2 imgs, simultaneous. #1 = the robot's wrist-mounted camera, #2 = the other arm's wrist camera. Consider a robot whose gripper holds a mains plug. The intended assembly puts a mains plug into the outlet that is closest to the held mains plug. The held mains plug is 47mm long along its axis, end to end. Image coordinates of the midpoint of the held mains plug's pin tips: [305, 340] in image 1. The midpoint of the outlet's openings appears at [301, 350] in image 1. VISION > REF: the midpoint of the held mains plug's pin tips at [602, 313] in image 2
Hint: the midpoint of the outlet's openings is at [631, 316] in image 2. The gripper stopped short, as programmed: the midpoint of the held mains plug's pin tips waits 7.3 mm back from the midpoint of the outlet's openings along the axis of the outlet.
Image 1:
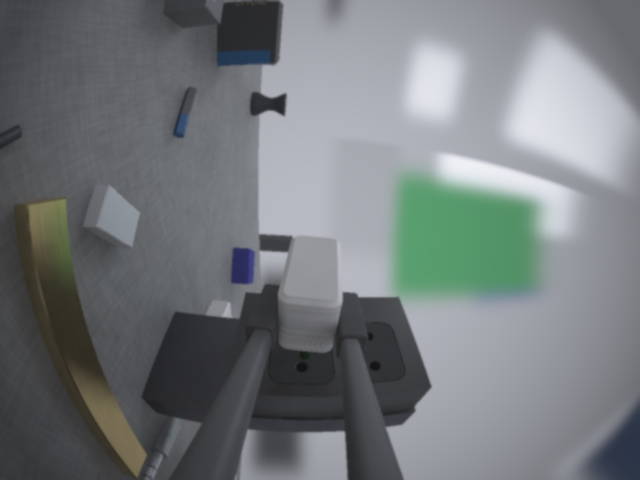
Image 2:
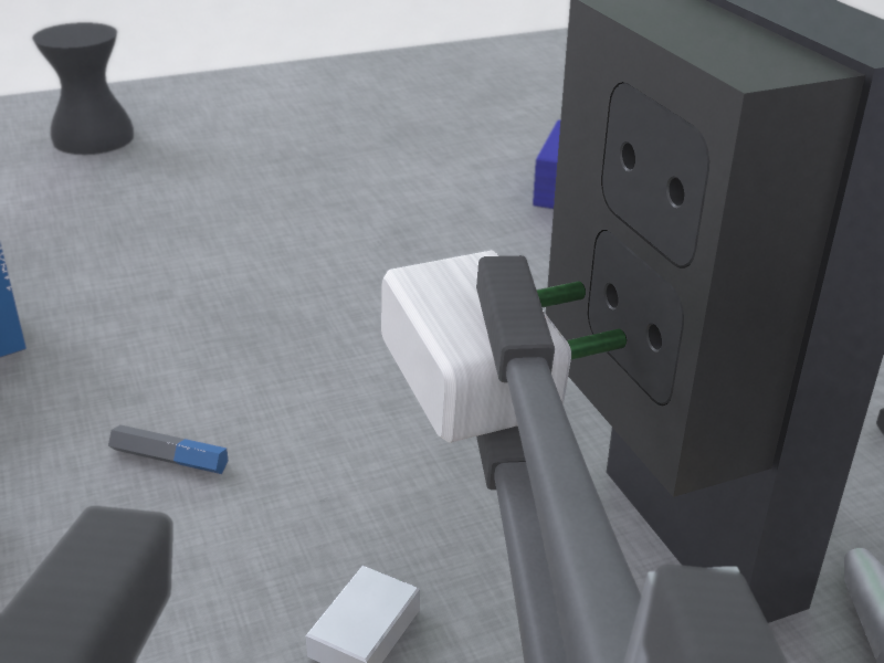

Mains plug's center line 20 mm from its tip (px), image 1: [308, 312]
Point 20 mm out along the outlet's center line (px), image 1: [303, 325]
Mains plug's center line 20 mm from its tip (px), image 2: [522, 330]
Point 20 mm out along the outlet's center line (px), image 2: [554, 333]
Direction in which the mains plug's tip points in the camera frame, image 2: [0.92, -0.20, 0.33]
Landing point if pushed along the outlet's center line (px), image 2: [629, 307]
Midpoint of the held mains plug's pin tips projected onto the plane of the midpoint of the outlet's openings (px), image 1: [305, 348]
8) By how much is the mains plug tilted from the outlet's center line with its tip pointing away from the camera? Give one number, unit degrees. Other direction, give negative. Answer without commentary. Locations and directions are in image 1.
0
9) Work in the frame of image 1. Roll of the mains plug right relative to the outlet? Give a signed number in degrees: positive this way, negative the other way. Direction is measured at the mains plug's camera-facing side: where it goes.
-5
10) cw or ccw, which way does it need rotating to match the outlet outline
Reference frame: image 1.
ccw
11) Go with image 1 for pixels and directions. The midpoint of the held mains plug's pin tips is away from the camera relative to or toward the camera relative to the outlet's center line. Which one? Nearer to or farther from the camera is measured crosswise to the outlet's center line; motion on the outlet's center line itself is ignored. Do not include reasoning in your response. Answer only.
Away
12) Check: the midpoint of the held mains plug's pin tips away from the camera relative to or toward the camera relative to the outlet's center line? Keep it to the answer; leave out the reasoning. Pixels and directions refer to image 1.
Away
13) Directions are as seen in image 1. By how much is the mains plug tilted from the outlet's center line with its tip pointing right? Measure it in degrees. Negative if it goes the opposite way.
0
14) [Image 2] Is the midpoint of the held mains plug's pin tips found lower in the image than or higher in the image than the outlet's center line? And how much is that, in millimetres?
2 mm higher
